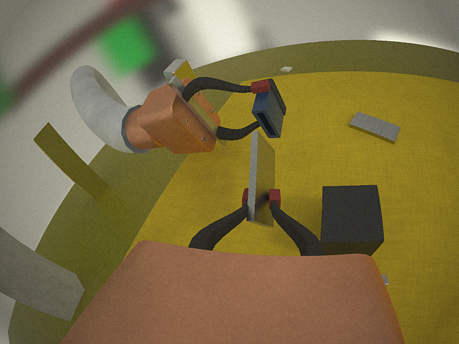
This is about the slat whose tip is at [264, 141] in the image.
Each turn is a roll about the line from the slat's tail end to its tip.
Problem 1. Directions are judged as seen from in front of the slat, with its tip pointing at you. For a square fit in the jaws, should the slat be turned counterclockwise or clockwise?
Counterclockwise
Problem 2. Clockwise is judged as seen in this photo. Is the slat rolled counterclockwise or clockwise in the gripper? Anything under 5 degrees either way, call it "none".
Counterclockwise
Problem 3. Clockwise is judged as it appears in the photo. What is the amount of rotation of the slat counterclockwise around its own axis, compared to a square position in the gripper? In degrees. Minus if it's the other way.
24
